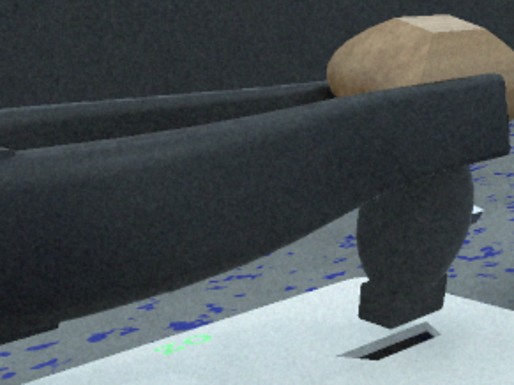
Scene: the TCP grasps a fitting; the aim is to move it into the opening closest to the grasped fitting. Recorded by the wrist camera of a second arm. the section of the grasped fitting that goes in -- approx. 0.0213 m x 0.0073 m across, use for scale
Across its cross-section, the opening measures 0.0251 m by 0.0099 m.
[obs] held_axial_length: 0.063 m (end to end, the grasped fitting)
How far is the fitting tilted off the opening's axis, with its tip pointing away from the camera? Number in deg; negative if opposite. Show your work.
If it were straight, the fitting would be seen about 71° from end-on
It's seen about 60° from end-on
Its top leans 71 - 60 = 11° towards the camera, so its tip points away from the camera
=> +11

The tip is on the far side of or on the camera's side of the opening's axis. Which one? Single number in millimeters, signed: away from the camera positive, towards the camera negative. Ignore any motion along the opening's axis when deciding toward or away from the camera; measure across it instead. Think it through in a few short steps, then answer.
Tip at x=405, y=312, opening at x=396, y=342
Gap along the axis ≈ 5.6 mm
Pushed straight in, it lands at x=408, y=336
Its miss has a component of 4.5 px away from the camera
Scale that way ≈ 1.59 px/mm
Offset = 4.5 / 1.59 = 2.8 mm
=> +2.8

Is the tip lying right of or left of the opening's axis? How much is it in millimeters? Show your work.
Tip at x=405, y=312, opening at x=396, y=342
Gap along the axis ≈ 5.6 mm
Pushed straight in, it lands at x=408, y=336
Its miss has a component of 13.1 px right
Scale that way ≈ 4.59 px/mm
Offset = 13.1 / 4.59 = 2.9 mm
=> 2.9 mm right

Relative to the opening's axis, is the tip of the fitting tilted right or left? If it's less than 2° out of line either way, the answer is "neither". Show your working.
Tip at x=405, y=312
50 mm back along its center line: x=432, y=91
If it were straight, that would be at x=376, y=80
The difference has a component of 52.9 px right
At about 5.08 px/mm, that's 52.9 / 5.08 = 10.4 mm
Its top leans asin(10.4 / 50) = 12° that way, so its tip points left
=> Left

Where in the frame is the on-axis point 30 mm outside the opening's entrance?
x=378, y=208
